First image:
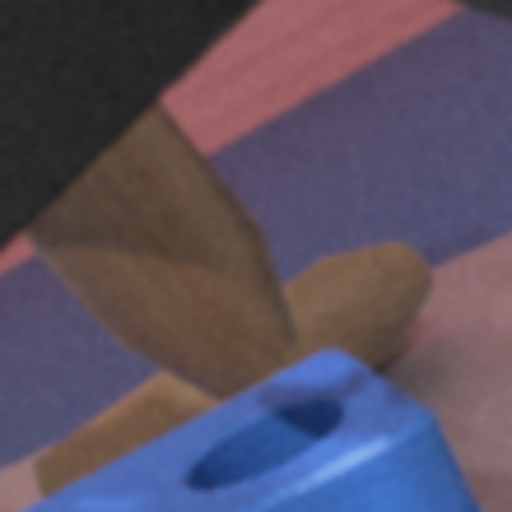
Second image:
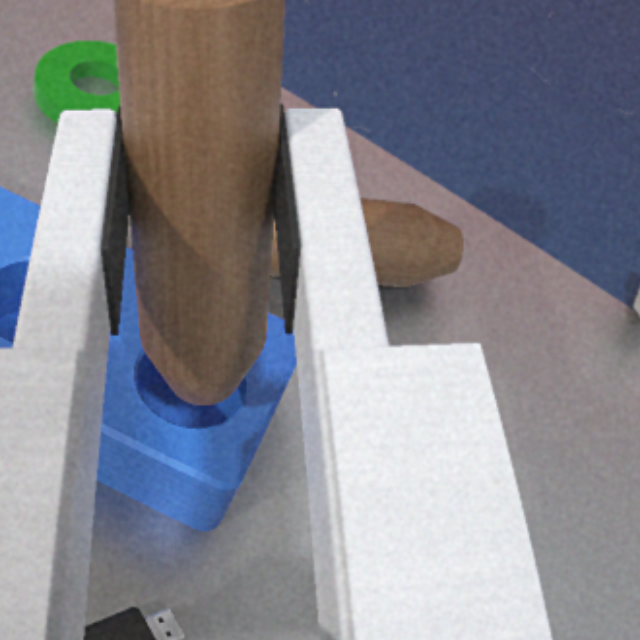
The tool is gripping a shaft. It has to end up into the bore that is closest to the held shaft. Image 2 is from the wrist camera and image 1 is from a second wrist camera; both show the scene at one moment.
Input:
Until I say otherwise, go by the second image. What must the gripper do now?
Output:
Tilt the shaft's tail end 12° right, pivoting on its tip. Move the shaft 2 mm left and 8 mm away from the camera. Then push it straight in.
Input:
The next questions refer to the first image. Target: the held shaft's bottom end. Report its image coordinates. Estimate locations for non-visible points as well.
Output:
(254, 364)
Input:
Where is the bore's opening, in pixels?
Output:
(261, 441)
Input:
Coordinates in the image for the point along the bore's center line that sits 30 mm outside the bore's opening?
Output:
(173, 272)
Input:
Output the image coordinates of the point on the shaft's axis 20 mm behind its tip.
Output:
(167, 261)
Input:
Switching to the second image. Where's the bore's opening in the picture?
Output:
(192, 377)
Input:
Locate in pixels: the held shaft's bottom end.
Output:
(204, 377)
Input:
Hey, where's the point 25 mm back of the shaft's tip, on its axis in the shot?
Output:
(203, 300)
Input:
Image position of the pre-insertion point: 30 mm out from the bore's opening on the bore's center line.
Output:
(218, 300)
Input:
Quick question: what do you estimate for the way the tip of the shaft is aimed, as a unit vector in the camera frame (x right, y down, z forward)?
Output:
[0.01, 0.78, 0.63]
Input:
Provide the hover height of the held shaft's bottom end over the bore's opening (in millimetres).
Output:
14 mm
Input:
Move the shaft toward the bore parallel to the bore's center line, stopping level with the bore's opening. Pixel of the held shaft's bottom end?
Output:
(192, 409)
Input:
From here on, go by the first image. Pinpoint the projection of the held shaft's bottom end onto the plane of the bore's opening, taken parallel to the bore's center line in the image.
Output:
(295, 443)
